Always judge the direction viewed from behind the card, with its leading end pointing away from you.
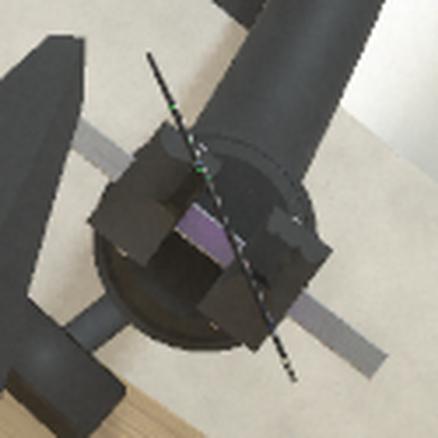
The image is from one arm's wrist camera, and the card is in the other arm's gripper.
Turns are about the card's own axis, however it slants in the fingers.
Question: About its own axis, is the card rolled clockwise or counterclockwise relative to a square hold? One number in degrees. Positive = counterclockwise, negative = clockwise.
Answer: 28.2
